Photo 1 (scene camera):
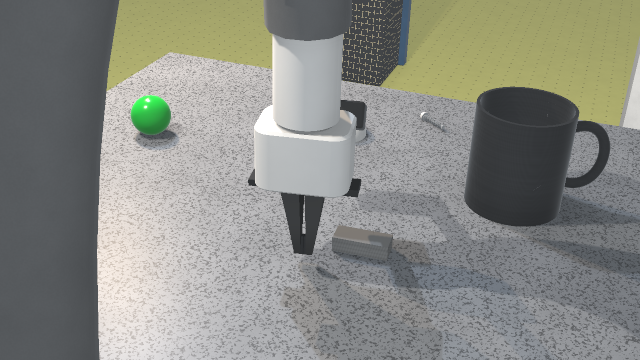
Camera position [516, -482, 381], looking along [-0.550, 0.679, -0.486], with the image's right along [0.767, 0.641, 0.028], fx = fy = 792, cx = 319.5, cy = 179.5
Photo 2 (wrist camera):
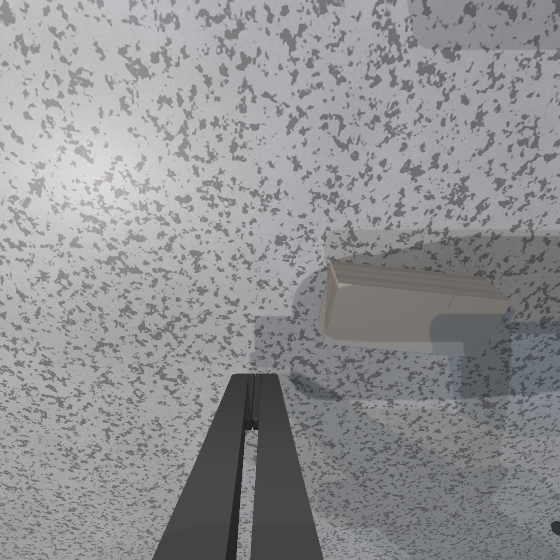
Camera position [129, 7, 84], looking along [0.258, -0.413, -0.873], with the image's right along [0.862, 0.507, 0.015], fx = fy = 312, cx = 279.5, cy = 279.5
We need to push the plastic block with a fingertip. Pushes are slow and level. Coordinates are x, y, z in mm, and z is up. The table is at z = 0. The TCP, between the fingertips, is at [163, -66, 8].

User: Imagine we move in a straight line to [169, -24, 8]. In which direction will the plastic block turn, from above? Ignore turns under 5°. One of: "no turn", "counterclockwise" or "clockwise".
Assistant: clockwise

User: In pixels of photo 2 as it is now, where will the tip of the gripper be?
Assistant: [339, 294]
